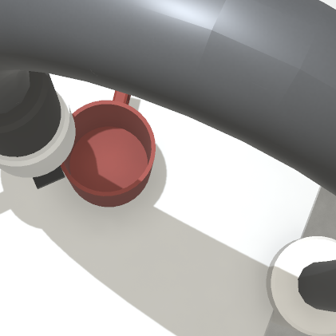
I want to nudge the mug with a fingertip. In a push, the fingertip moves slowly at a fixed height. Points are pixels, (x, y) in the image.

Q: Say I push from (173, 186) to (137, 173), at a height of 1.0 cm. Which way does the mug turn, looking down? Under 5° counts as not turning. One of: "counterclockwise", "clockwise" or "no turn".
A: no turn
